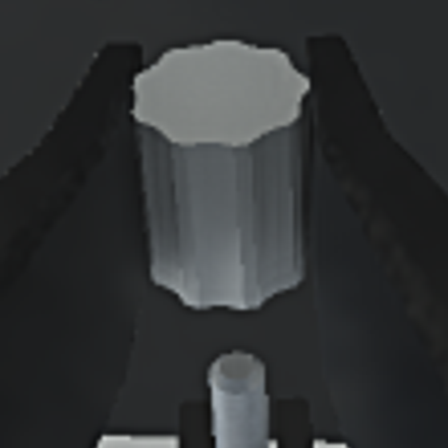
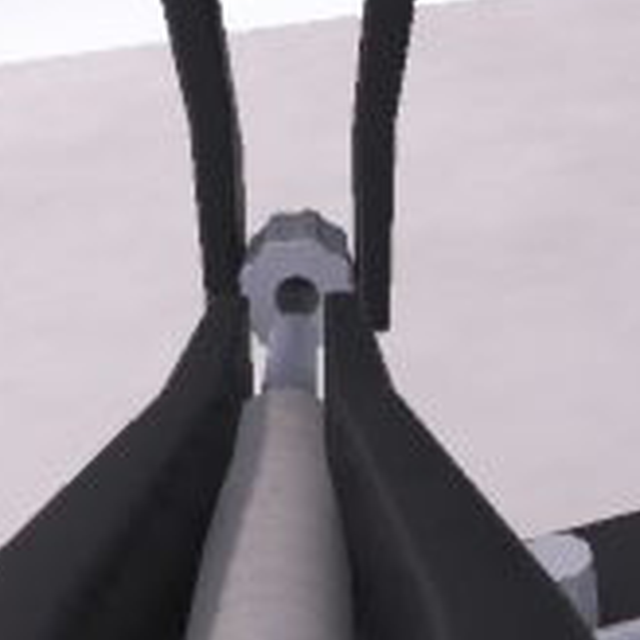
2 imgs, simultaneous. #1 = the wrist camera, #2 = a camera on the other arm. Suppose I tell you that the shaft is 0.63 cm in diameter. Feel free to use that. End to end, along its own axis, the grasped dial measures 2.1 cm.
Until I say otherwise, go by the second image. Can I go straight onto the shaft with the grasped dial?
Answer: Yes. It's lined up and straight, so push it straight on.

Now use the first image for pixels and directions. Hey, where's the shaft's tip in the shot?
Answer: (236, 366)

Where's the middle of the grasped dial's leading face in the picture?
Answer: (229, 252)

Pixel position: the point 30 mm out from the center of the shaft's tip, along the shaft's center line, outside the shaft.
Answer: (223, 161)

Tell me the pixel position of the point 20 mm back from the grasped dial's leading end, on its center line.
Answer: (220, 101)

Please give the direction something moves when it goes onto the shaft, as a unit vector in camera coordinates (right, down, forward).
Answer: [0.03, 0.83, 0.56]

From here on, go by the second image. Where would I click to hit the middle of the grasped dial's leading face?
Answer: (297, 298)

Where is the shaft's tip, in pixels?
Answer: (294, 334)

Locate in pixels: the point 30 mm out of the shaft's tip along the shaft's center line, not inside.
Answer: (298, 276)

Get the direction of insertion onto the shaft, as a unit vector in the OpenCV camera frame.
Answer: [-0.01, 0.27, -0.96]

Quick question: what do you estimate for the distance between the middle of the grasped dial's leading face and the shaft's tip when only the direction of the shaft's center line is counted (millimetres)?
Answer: 17.6 mm

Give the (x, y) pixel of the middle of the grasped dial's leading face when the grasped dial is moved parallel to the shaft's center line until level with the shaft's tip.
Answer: (294, 334)

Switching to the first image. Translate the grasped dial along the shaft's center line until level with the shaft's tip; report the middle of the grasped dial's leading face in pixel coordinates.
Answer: (236, 366)
